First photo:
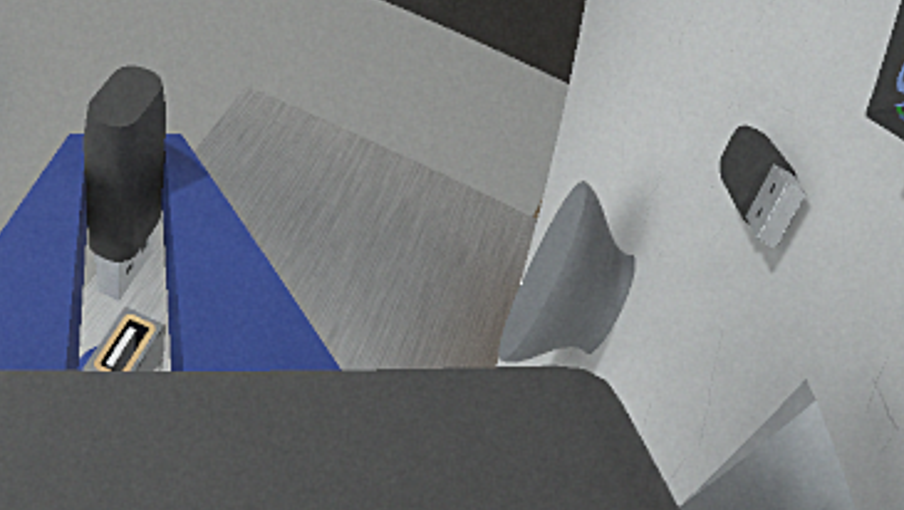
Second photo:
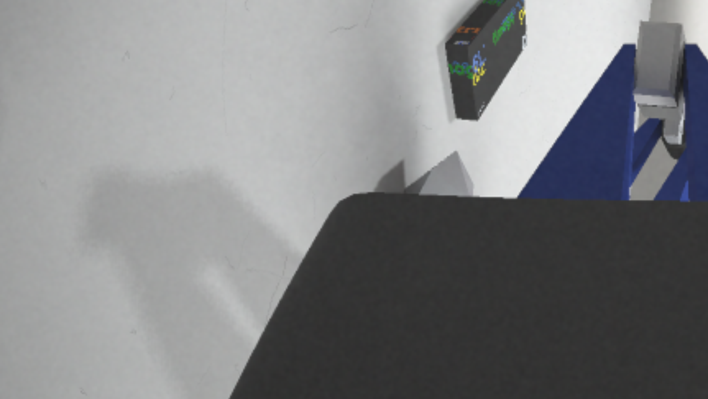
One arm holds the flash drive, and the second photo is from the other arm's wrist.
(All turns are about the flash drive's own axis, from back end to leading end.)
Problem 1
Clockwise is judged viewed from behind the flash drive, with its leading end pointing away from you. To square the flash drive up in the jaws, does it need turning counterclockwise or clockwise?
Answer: counterclockwise
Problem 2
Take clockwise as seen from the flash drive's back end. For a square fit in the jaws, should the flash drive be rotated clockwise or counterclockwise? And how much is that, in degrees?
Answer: counterclockwise, 29°
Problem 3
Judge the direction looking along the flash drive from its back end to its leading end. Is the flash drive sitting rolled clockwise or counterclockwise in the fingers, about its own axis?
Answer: clockwise
